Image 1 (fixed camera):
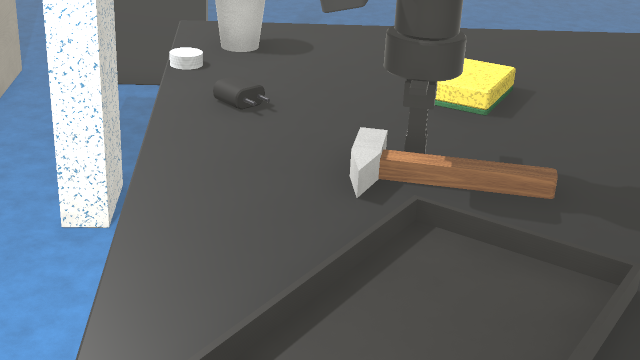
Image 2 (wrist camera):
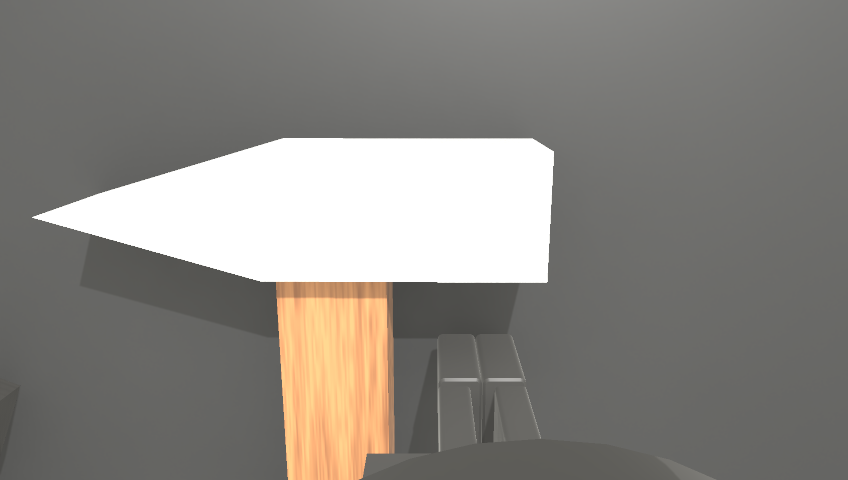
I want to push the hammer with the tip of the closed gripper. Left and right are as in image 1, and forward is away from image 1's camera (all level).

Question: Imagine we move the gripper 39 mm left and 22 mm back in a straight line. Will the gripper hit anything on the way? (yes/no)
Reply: yes
